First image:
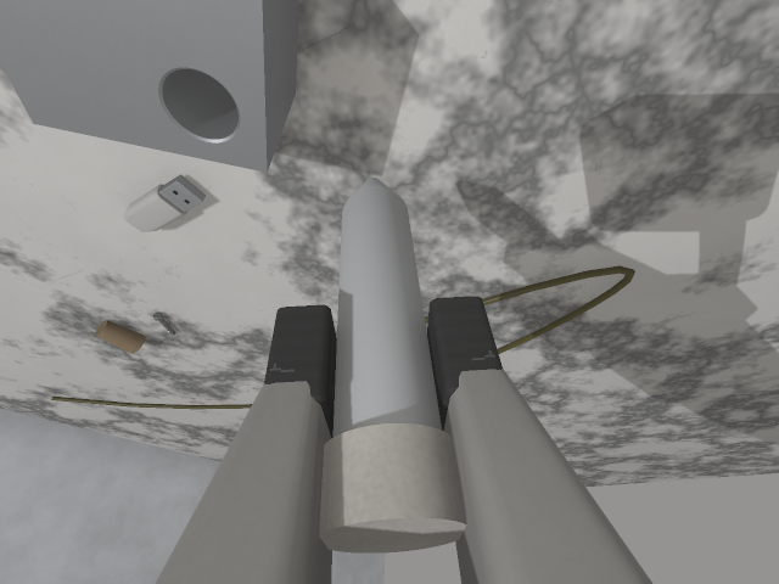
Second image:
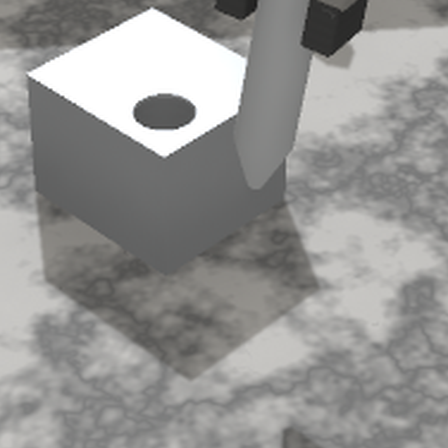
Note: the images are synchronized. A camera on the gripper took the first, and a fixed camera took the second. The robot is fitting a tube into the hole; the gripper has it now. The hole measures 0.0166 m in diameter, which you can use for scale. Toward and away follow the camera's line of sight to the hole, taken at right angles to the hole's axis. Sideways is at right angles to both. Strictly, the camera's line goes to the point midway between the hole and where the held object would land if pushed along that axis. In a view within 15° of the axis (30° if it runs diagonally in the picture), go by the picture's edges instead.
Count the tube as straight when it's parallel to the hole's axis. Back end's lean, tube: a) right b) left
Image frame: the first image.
a

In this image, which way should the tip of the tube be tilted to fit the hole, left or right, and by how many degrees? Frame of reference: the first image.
Right, 2.2 degrees

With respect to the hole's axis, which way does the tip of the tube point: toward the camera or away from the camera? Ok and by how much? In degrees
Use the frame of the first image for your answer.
away, 8.5 degrees

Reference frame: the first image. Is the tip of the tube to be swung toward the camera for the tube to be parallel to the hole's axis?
yes
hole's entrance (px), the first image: [200, 108]
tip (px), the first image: [373, 184]
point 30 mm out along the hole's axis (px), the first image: [147, 193]
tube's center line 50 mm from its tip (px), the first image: [382, 340]
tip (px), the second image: [254, 184]
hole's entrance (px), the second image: [164, 112]
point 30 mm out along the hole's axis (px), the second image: [162, 19]
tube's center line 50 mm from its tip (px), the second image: [287, 17]
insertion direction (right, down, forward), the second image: [-0.03, 0.81, 0.58]
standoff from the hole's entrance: 2.7 mm
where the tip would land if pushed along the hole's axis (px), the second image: [254, 193]
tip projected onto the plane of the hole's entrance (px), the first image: [374, 177]

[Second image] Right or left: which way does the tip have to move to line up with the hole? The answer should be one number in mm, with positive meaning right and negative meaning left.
-24.1

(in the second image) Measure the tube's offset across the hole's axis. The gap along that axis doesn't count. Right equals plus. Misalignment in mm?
24.1 mm

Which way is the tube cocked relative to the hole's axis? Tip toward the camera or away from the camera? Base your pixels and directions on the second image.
toward

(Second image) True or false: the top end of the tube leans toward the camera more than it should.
False
